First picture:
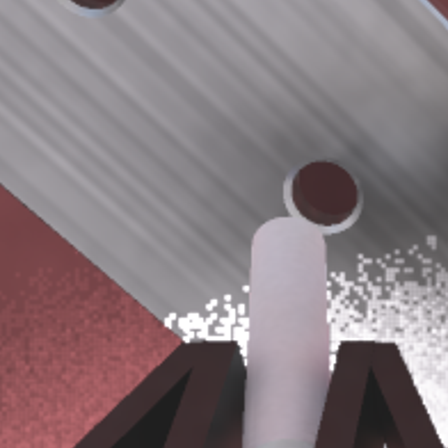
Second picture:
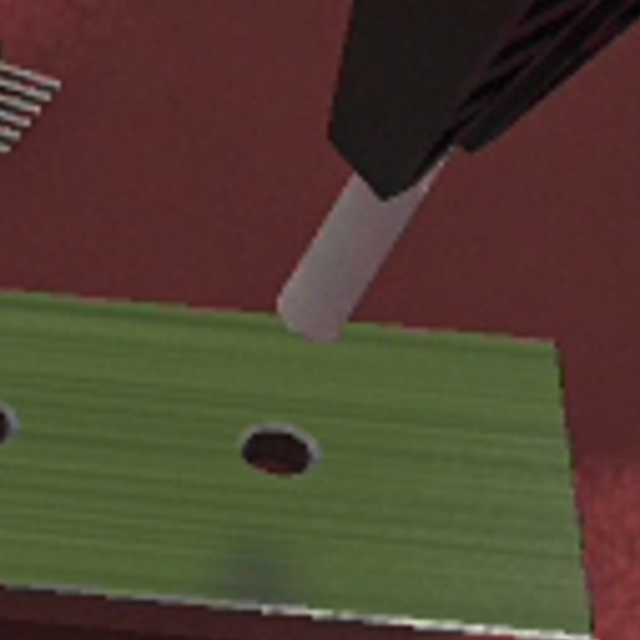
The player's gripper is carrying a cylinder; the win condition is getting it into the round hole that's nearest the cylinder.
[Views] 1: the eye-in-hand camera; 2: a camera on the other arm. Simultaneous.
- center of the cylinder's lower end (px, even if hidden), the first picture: (289, 245)
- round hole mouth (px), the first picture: (323, 195)
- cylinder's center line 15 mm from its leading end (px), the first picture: (288, 354)
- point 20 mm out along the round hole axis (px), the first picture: (270, 272)
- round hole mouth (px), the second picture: (278, 448)
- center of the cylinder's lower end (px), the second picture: (305, 320)
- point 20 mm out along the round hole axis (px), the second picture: (318, 259)
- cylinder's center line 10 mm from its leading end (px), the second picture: (360, 229)
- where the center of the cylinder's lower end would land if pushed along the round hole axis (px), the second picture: (277, 447)
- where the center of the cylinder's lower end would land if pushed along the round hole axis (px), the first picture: (323, 195)
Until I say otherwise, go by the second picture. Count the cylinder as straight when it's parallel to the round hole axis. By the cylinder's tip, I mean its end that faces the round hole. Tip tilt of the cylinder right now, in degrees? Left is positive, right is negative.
+16.1°
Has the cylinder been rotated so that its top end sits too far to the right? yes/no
yes
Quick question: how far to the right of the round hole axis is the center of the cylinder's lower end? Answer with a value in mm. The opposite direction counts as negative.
0.0
